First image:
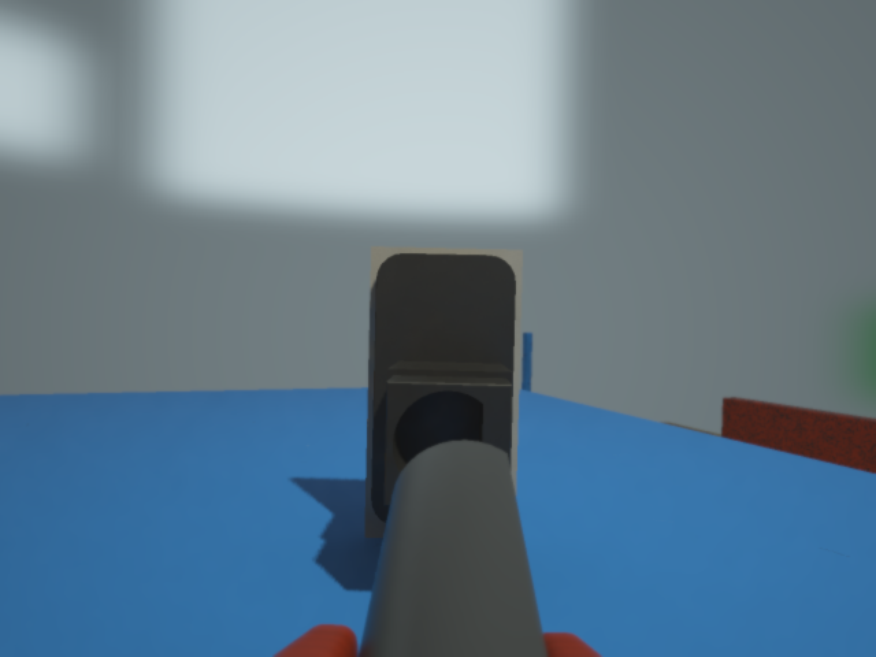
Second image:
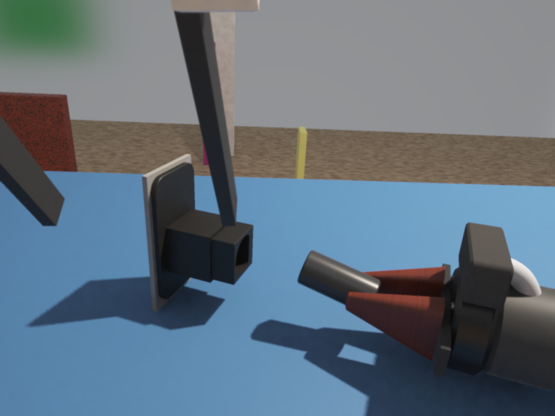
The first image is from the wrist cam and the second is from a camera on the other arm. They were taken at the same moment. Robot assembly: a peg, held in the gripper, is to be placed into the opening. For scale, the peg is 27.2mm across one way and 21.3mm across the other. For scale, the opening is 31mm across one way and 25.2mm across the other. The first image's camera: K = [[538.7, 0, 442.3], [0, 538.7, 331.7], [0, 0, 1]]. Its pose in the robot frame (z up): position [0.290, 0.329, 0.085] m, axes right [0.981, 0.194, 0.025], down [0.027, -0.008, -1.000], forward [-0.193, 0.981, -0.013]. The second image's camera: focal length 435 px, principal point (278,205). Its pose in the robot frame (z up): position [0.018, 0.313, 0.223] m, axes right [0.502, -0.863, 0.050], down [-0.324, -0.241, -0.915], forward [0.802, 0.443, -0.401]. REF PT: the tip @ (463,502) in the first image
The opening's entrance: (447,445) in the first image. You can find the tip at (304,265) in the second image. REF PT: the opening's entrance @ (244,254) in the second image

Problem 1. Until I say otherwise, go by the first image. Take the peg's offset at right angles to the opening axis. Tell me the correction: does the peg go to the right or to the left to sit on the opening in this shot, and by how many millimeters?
To the left, 3 millimeters
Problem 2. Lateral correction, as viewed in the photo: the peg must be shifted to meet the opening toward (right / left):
Left
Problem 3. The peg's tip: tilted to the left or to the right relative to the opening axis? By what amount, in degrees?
Right, 0.4°
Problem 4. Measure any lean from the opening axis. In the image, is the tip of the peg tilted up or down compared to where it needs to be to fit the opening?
up
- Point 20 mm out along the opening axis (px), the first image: (447,464)
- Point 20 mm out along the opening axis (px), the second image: (268,259)
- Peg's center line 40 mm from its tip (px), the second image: (353,288)
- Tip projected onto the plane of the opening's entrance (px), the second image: (245,252)
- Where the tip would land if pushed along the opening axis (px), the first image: (459,446)
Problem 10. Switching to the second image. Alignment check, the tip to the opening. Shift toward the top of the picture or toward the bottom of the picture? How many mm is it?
Down, 2 mm
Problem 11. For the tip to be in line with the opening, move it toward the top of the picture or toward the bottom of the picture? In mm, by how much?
Down, 2 mm
